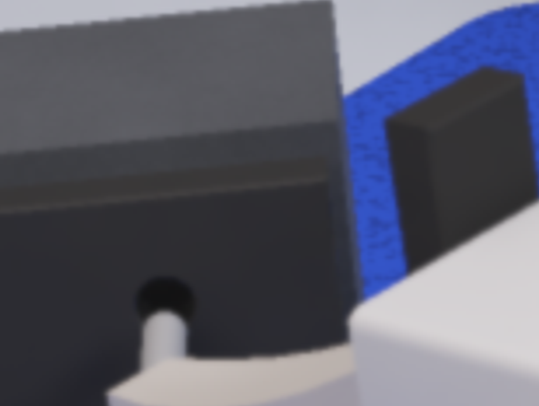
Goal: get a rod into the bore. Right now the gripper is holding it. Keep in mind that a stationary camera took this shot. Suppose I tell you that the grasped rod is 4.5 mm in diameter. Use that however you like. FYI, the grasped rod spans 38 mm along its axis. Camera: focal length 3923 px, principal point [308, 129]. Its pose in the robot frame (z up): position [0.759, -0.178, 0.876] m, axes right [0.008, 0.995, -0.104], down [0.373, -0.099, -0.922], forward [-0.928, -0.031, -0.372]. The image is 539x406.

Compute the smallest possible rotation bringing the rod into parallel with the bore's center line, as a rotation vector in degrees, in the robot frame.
[0, 0, 0]
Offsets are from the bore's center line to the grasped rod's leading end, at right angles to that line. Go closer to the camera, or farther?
Closer.
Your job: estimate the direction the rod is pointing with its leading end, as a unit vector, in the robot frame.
[-1.00, 0.00, 0.01]
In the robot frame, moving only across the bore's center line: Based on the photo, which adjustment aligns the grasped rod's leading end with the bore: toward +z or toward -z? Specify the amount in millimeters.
+z, 1.2 mm
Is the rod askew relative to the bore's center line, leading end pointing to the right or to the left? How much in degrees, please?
0 deg
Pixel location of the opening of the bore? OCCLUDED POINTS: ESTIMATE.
[165, 306]
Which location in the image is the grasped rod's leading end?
[165, 330]
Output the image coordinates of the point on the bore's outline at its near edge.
[167, 279]
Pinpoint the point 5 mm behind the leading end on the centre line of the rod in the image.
[163, 350]
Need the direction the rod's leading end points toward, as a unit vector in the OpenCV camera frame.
[-0.01, -0.38, 0.93]
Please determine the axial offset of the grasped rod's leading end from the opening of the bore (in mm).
3.6 mm
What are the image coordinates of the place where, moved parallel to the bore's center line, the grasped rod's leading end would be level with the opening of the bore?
[166, 316]
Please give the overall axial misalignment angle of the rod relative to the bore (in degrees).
0 deg
